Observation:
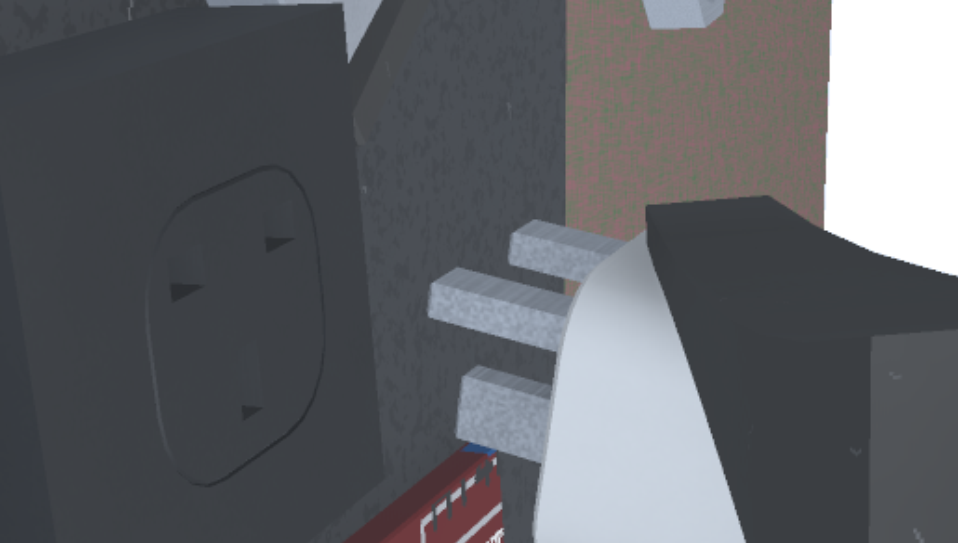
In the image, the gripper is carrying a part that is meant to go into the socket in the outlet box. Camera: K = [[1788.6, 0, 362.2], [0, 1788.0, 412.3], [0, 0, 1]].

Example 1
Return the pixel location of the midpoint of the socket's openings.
[243, 322]

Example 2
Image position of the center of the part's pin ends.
[470, 341]

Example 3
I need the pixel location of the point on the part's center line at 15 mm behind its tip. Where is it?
[591, 374]

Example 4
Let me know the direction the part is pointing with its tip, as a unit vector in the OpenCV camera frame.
[-0.88, -0.26, 0.39]

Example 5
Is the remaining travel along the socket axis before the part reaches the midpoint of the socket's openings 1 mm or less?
No

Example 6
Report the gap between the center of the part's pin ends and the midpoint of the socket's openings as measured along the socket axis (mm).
30.9 mm

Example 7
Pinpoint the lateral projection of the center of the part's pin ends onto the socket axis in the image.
[471, 338]

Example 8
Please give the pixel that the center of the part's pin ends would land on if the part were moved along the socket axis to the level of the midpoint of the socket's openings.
[242, 326]

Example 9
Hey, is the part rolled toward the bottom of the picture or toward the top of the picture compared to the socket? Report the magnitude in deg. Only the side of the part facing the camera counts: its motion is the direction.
Up, 0.3 deg

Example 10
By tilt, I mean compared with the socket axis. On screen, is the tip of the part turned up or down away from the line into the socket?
up

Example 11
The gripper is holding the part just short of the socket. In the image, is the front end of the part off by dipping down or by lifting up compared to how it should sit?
up

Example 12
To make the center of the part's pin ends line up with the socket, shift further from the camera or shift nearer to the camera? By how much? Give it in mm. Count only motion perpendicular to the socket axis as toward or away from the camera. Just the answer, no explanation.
Further, 0.2 mm

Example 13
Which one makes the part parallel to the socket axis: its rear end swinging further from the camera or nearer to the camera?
Nearer
